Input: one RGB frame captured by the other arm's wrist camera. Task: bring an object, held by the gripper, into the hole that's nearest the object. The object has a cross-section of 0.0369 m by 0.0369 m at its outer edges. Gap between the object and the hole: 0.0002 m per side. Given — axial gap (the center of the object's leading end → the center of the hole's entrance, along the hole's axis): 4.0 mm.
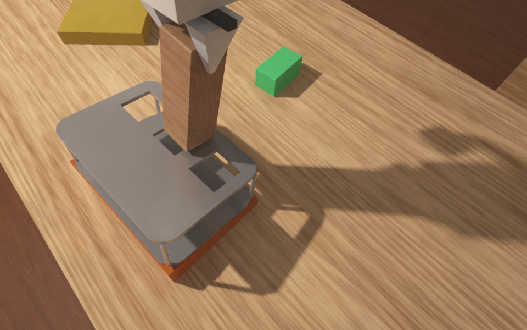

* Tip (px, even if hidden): (189, 133)
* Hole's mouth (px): (178, 136)
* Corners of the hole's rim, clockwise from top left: (152, 134), (181, 118), (203, 137), (174, 155)
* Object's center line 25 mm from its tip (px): (190, 116)
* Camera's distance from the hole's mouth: 34.2 cm
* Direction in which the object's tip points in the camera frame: [-0.22, 0.58, 0.78]
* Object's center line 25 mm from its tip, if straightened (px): (188, 116)
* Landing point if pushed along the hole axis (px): (189, 136)
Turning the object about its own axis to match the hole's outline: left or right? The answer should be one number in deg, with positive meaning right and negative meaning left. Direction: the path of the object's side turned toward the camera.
0
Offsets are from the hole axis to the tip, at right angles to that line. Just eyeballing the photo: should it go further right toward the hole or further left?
It should go further left.
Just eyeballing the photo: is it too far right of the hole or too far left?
It's too far right.
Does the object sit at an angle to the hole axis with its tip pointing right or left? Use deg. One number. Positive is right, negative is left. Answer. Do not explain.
-5
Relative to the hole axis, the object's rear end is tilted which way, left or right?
Right
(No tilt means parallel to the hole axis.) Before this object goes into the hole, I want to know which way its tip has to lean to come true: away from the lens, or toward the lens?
Toward the lens
